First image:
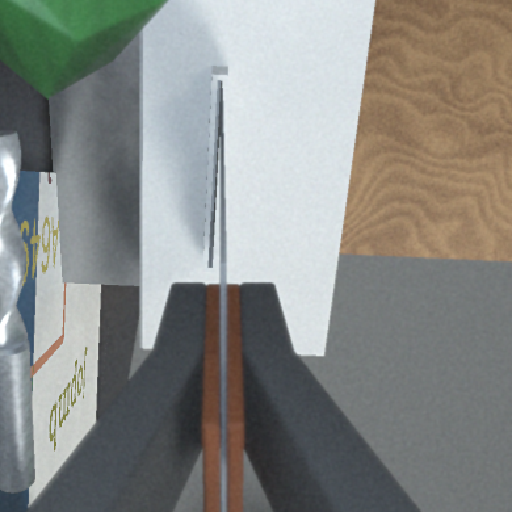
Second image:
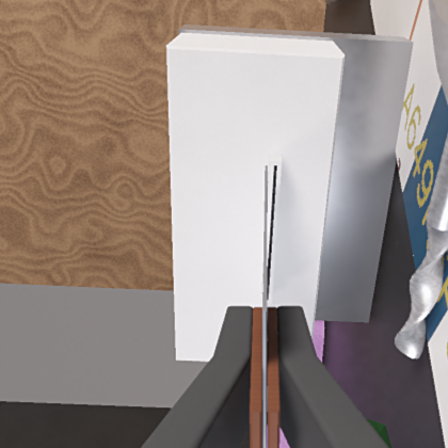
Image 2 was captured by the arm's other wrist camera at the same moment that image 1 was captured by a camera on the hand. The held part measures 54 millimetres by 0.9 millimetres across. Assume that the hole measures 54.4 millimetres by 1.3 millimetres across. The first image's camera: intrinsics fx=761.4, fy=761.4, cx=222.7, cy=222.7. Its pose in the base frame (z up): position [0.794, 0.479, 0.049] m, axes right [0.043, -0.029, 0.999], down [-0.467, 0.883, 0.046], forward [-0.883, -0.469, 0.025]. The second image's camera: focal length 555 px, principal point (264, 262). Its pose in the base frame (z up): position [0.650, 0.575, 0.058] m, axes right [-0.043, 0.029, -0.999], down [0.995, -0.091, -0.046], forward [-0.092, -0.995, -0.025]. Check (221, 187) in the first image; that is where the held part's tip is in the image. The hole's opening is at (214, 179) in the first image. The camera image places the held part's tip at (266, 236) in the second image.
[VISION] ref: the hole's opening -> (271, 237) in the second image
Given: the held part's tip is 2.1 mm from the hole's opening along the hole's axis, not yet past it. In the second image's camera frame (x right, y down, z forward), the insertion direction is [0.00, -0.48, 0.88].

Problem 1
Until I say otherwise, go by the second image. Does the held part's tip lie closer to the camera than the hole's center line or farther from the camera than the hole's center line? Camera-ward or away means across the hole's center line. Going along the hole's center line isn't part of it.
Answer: closer

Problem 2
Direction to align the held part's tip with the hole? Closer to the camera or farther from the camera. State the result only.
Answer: farther

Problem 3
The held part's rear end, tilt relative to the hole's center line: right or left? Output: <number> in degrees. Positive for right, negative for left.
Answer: 0

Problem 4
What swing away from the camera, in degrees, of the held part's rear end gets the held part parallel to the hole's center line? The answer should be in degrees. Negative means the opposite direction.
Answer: -1

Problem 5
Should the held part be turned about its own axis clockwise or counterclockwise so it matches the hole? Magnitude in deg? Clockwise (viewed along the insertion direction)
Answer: 3° clockwise

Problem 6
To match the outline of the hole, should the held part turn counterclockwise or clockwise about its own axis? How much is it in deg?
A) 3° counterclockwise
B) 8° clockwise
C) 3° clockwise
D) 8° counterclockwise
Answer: C

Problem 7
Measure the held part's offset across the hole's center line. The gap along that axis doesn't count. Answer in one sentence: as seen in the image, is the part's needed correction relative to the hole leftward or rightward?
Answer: Its needed correction is rightward.

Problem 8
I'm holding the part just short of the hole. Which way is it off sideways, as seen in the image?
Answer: Left.

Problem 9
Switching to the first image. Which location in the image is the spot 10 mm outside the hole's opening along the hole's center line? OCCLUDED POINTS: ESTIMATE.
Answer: (214, 196)

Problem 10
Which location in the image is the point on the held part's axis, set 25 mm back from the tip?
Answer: (221, 232)

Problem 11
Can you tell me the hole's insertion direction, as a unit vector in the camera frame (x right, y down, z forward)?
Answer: [0.00, -0.48, 0.88]

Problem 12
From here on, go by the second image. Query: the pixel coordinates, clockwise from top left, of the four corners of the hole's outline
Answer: (273, 168), (277, 168), (268, 297), (265, 297)

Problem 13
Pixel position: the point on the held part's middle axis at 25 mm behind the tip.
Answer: (265, 272)

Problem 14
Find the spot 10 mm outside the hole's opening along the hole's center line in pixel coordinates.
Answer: (271, 249)

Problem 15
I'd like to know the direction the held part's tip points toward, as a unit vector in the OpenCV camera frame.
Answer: [0.01, -0.49, 0.87]

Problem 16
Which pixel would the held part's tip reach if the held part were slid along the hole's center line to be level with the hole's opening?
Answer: (266, 234)

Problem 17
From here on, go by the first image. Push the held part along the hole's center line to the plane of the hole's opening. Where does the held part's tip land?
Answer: (221, 184)
